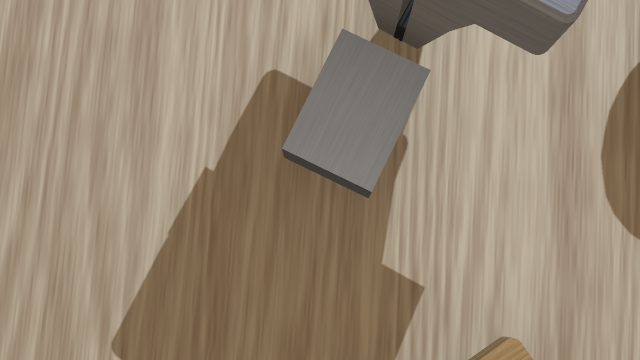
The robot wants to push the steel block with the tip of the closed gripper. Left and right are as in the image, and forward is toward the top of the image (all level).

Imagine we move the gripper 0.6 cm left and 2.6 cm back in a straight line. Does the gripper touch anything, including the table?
Yes.
